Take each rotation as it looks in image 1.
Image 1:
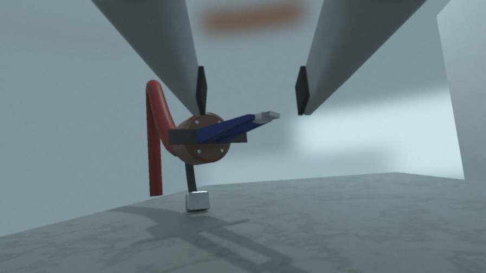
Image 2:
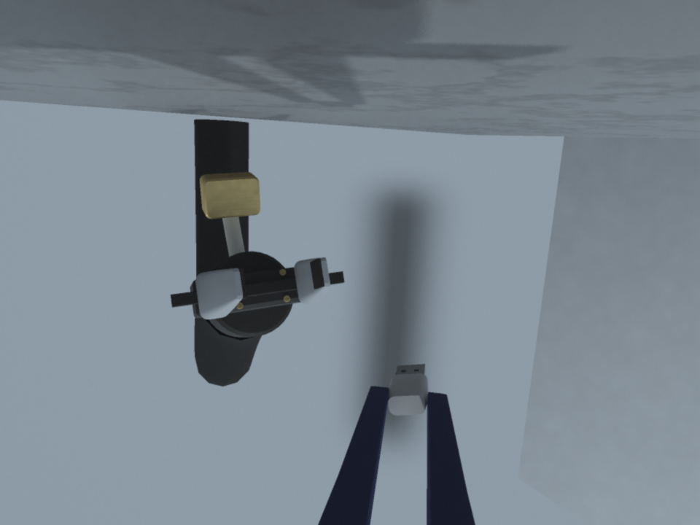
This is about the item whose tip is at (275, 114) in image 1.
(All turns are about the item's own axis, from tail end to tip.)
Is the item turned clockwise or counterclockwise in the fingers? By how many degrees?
11° clockwise
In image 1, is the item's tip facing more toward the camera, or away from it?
Toward
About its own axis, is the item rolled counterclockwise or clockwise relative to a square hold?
Clockwise
